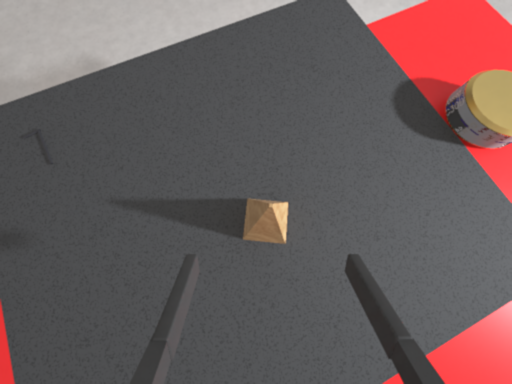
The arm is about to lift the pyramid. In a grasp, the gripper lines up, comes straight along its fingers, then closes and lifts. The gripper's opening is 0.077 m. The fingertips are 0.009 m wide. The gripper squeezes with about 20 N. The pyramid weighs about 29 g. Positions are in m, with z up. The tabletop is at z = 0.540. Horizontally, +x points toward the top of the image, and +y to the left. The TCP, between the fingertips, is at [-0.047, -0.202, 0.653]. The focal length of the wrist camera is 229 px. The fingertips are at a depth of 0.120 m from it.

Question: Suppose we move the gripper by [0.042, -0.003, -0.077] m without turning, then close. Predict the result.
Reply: It's held firmly, and lifts cleanly.
